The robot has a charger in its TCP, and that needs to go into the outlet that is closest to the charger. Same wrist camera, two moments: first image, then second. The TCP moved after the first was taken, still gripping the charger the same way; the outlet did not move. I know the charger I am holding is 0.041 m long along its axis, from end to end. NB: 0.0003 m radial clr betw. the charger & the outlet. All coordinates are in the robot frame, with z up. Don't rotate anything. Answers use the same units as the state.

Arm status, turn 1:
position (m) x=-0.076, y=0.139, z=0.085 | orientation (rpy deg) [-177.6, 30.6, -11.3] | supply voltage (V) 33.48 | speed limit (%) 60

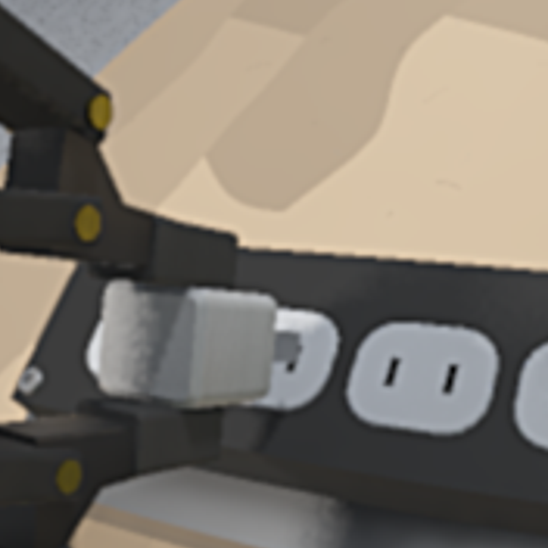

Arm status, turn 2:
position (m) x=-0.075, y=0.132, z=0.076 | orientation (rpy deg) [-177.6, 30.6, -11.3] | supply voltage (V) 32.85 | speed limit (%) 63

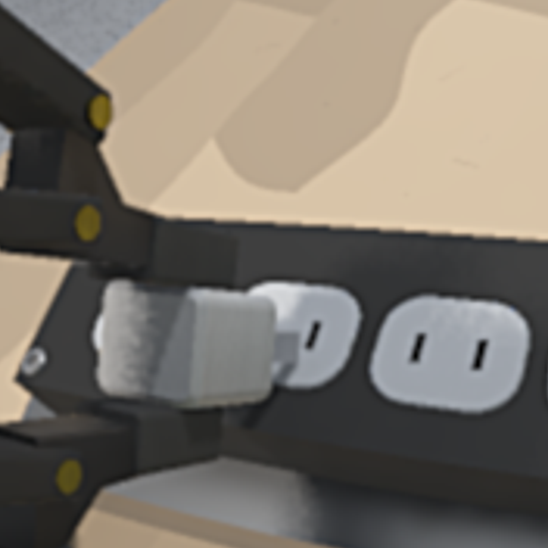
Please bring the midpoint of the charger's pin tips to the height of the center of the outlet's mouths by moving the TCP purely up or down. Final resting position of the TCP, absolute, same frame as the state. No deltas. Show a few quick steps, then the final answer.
Now at x=-0.075, y=0.132, z=0.076
Move by x=0.000, y=0.000, z=-0.002
x: -0.075 + 0.000 = -0.075
y: 0.132 + 0.000 = 0.132
z: 0.076 - 0.002 = 0.074
=> x=-0.075, y=0.132, z=0.074
